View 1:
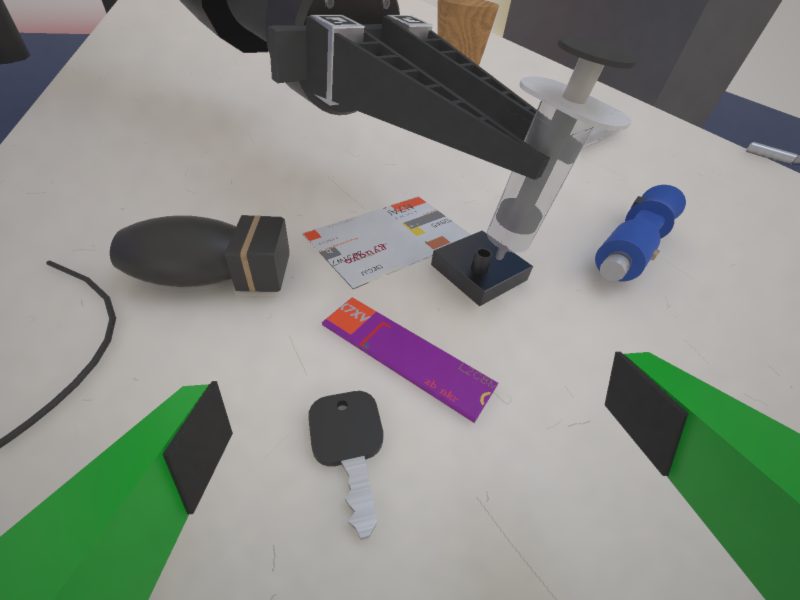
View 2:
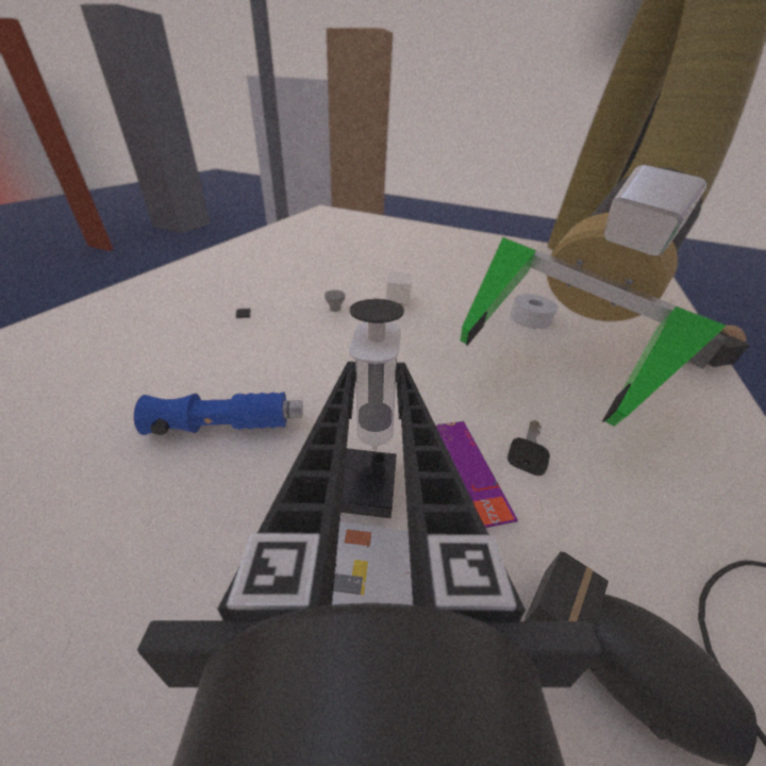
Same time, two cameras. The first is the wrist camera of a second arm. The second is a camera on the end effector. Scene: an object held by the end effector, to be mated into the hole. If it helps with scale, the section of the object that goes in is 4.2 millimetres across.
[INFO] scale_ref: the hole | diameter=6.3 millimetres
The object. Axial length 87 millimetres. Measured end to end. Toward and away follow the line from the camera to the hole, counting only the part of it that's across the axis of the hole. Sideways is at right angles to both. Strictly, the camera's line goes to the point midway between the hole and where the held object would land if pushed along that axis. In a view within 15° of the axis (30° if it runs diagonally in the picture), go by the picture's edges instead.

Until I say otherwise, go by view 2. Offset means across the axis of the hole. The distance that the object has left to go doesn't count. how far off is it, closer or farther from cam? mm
farther, 7 mm
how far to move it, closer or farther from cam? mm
closer, 7 mm
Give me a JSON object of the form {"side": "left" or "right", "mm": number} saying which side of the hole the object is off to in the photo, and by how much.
{"side": "left", "mm": 3}
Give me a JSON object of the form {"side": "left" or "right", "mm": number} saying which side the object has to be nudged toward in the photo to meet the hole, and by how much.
{"side": "right", "mm": 3}
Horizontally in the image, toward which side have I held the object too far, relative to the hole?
The left.
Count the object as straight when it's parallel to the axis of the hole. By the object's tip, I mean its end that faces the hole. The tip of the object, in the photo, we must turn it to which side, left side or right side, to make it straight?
left
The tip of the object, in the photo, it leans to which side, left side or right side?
right
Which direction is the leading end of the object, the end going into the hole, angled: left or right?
right
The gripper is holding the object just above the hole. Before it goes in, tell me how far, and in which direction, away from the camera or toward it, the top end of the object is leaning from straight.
5 degrees, away from the camera
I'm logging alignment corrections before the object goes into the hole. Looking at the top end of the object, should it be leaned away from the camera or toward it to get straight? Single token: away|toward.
toward
